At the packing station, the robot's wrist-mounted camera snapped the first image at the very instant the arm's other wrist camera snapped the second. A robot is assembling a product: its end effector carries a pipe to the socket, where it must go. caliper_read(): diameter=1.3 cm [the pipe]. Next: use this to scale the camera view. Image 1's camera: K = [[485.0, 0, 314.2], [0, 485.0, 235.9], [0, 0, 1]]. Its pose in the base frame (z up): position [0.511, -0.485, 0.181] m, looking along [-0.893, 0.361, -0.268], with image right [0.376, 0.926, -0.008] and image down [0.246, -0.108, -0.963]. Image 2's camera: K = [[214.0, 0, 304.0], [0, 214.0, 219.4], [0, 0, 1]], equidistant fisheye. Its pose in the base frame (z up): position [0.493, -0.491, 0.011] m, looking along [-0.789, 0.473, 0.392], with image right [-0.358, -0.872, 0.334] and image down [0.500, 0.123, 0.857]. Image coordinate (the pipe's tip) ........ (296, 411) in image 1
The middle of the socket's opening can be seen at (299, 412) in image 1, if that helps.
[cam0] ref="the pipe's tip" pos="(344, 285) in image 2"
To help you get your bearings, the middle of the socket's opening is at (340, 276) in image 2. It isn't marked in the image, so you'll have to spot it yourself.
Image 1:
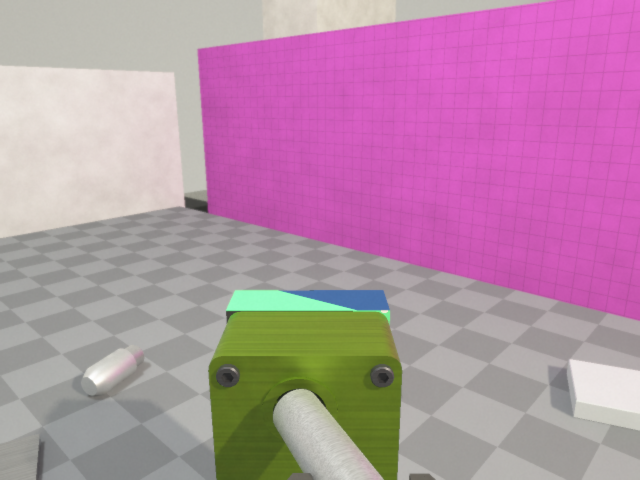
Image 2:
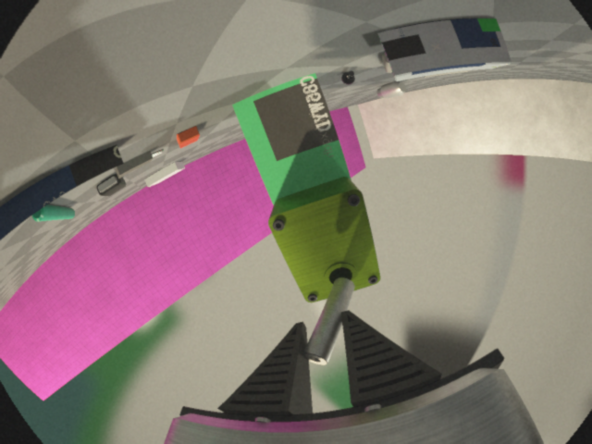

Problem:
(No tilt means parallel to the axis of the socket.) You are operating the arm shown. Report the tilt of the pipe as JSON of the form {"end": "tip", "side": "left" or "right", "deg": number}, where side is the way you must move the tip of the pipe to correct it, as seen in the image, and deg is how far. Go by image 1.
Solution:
{"end": "tip", "side": "right", "deg": 25}
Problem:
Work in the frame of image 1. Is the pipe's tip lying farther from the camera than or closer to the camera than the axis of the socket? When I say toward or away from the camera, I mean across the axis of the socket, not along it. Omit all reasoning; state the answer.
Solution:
Closer
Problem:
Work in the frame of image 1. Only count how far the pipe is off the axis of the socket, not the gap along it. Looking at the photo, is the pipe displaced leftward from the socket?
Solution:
Yes
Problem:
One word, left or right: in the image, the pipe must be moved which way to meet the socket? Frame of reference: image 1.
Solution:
right
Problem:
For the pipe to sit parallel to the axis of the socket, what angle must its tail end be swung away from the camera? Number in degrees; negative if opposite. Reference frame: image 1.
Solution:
4
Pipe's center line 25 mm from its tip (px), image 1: (339, 473)
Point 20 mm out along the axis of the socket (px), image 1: (296, 465)
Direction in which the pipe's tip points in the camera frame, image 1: [-0.41, -0.22, 0.88]
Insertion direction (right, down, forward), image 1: [0.02, -0.27, 0.96]
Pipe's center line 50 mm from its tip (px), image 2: (315, 358)
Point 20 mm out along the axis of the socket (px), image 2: (346, 299)
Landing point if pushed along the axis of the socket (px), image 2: (343, 280)
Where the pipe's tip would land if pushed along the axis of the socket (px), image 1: (297, 401)
